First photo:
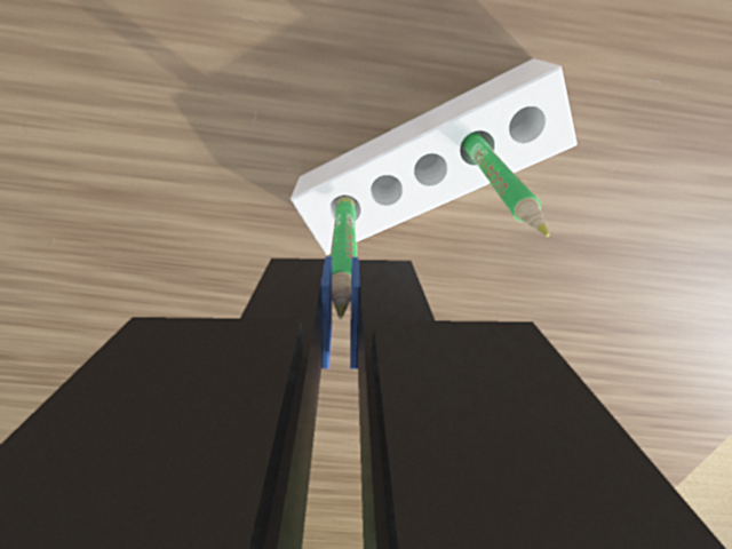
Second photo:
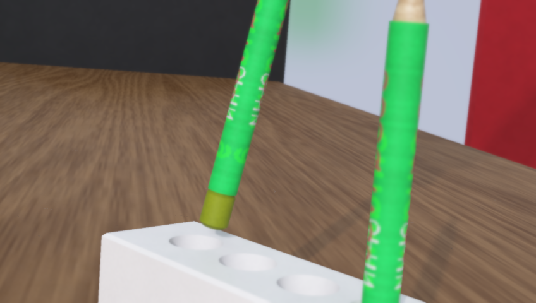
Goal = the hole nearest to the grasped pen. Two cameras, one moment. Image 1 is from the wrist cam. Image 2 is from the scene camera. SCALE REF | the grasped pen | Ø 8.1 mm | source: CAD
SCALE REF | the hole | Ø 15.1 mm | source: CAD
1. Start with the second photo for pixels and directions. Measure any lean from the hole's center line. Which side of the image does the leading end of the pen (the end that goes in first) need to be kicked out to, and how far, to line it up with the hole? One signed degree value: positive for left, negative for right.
-11°
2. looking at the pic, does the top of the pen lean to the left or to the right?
right
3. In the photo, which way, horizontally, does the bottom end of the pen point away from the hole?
Left
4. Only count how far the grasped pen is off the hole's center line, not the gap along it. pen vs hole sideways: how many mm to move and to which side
4 mm, left
